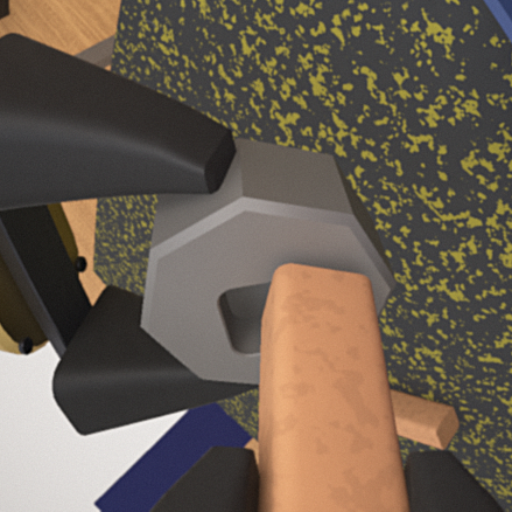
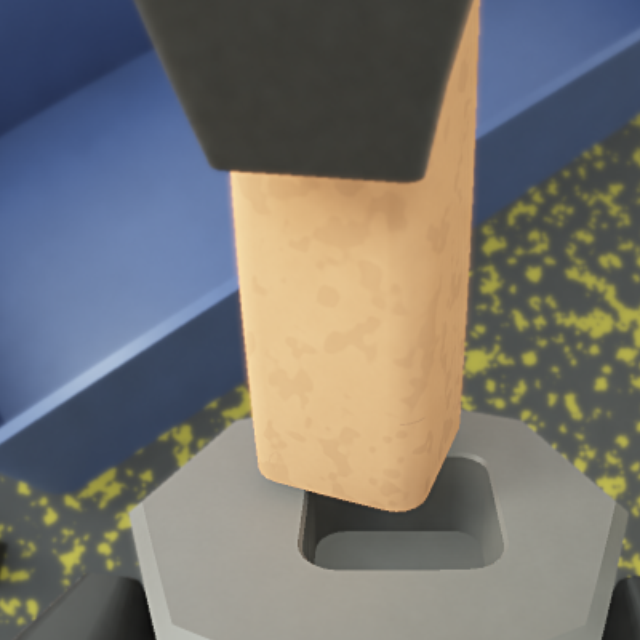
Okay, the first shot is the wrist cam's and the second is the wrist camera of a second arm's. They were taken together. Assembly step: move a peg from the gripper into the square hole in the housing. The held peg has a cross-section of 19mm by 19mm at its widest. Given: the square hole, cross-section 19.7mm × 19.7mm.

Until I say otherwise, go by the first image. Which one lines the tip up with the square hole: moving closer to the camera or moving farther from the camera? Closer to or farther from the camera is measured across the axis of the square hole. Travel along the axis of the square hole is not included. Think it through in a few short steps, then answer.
The first image: tip at (315, 303), square hole at (273, 319)
The second image: tip at (362, 446), square hole at (401, 505)
Let g be the gap along the axis, d the offset away from the first image's camera, and s the offset to the right in the first image
s ≈ 8.8 mm
In the first image it looks -2.2 mm out along the axis: 0.72 g + 0.7 d - 0.04 s = -2.2
In the second image it looks -4.6 mm across the axis (right is positive): 1.0 d - 0.02 s = -4.6
Solving: g = 1.7 mm, d = -4.4 mm
Answer: farther

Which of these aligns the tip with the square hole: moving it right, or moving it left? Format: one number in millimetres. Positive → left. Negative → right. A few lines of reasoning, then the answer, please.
Tip at (315, 303), square hole at (273, 319)
Gap along the axis ≈ 1.7 mm
Pushed straight in, it lands at (313, 297)
Its miss has a component of 43.8 px right
Scale that way ≈ 4.97 px/mm
Offset = 43.8 / 4.97 = 8.8 mm
Answer: 8.8

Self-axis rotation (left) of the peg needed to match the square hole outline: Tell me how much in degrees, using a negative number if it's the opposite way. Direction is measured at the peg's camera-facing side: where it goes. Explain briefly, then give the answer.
Across its tip, its midline runs from (270, 296) to (359, 309)
Matched to the square hole, that would run from (269, 307) to (360, 298)
So it's rolled about 20° right
Answer: 20

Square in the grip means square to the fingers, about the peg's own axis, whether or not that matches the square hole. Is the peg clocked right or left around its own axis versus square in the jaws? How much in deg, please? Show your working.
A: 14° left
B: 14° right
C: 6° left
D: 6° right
Across its tip, its midline runs from (270, 296) to (359, 309)
Square in the fingers, that would run from (269, 304) to (360, 301)
So it's rolled about 14° right
Answer: B

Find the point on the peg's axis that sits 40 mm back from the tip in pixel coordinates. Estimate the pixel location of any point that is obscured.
(327, 487)

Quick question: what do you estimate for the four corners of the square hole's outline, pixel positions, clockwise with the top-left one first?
(215, 292), (315, 275), (325, 342), (235, 358)

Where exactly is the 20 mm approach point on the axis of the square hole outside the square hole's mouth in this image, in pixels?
(284, 398)

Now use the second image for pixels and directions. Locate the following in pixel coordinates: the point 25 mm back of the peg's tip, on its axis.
(359, 242)

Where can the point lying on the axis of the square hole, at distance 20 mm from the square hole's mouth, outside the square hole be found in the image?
(404, 330)

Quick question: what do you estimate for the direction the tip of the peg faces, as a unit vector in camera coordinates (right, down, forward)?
[0.00, 0.91, 0.41]

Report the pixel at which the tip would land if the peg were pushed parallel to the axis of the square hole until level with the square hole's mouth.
(362, 458)
